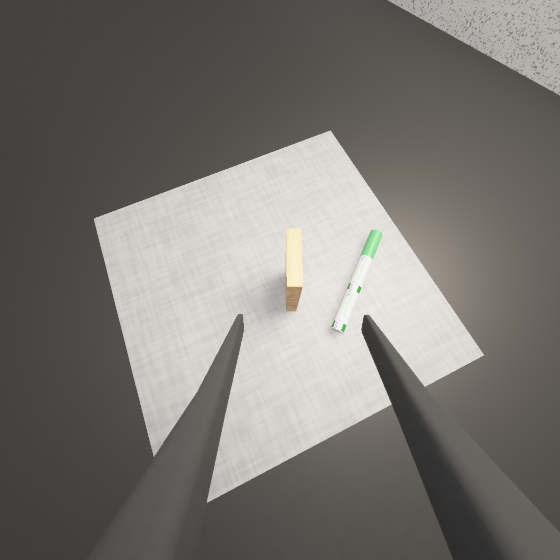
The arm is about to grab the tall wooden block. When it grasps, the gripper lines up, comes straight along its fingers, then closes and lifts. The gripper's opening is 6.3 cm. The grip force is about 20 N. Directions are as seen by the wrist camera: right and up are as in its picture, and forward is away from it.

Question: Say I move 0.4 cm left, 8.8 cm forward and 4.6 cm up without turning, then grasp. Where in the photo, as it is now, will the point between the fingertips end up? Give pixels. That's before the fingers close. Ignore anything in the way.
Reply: [289, 253]

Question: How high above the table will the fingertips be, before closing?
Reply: 9.7 cm

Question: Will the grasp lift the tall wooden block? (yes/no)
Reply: yes

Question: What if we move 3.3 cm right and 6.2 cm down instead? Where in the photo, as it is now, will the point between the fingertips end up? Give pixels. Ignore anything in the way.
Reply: [364, 438]

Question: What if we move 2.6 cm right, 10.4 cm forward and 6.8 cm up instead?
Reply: [320, 231]

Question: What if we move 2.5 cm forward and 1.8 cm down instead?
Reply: [299, 344]

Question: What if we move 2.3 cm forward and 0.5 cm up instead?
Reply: [299, 308]

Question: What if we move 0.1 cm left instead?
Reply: [300, 322]

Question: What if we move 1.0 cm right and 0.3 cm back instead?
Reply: [322, 323]

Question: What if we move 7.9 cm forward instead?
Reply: [294, 306]

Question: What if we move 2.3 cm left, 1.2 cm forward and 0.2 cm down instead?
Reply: [260, 322]
